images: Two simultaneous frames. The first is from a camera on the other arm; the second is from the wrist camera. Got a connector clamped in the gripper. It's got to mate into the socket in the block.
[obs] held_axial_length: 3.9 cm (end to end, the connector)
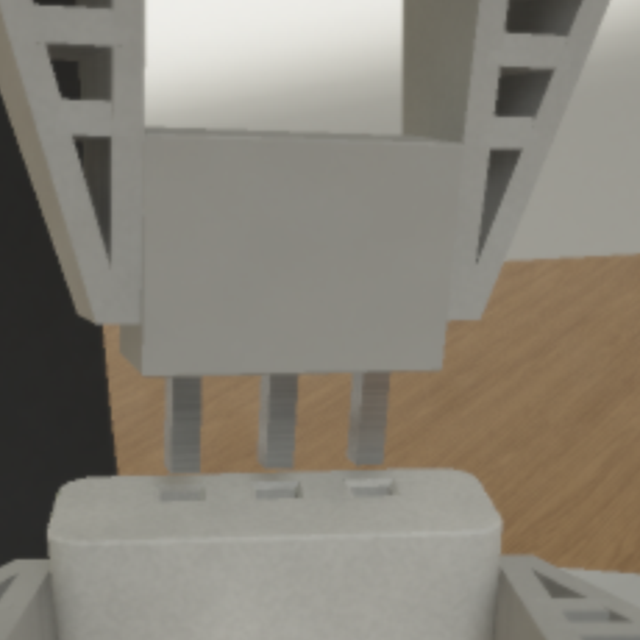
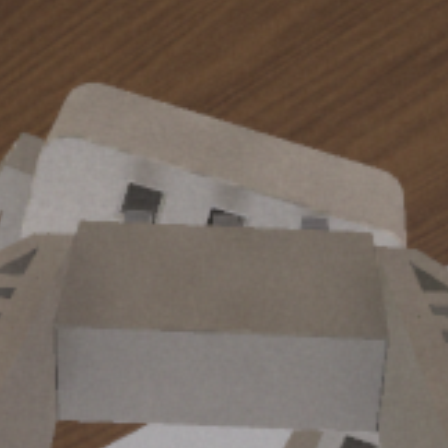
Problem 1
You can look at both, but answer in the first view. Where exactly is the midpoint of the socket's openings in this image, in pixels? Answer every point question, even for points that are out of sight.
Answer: x=275, y=490
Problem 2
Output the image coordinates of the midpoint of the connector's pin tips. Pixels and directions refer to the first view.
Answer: x=275, y=464
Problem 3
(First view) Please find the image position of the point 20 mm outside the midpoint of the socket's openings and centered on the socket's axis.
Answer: x=274, y=329
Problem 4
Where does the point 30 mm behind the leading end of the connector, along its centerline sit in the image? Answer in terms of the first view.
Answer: x=287, y=215
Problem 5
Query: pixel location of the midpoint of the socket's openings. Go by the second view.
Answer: x=223, y=229
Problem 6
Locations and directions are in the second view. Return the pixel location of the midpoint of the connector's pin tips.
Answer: x=226, y=226
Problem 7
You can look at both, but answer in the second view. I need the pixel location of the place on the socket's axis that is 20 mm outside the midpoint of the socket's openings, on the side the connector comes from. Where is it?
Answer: x=209, y=302
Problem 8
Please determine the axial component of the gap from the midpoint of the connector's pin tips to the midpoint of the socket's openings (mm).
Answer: 2.6 mm
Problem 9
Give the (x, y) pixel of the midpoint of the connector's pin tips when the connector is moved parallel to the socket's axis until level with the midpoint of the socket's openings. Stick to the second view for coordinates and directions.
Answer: x=227, y=217
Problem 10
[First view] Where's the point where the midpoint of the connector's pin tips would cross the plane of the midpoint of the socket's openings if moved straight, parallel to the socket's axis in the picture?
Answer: x=275, y=484
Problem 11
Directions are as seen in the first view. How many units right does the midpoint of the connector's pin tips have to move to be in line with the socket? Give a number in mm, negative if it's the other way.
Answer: 0.1
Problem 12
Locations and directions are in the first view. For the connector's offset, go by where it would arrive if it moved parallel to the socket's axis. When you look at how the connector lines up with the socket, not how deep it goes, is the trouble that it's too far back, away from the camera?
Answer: Yes
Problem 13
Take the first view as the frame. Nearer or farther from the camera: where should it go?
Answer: nearer
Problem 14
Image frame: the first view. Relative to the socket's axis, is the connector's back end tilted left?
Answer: no
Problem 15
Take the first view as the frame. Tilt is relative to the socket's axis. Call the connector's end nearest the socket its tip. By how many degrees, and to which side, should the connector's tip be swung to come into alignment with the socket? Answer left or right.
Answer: 3 degrees, right
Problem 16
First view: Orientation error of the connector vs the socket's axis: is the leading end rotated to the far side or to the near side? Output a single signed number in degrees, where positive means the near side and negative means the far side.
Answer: 2
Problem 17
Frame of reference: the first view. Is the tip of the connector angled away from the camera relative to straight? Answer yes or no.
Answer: no
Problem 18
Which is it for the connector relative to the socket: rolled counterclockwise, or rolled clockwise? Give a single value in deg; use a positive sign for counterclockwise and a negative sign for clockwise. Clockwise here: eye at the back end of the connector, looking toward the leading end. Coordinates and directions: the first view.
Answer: 14
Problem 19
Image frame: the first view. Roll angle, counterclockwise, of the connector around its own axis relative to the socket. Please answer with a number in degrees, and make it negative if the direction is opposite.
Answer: 14
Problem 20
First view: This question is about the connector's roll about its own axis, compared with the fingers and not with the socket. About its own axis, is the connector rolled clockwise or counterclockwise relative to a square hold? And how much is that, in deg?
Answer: 0 degrees
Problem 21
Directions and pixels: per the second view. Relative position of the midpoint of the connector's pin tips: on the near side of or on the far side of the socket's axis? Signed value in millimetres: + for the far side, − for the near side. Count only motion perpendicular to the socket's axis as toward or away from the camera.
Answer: -2.0
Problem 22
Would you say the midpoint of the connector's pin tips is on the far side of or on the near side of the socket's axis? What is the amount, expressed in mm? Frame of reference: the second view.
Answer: near side, 2.0 mm
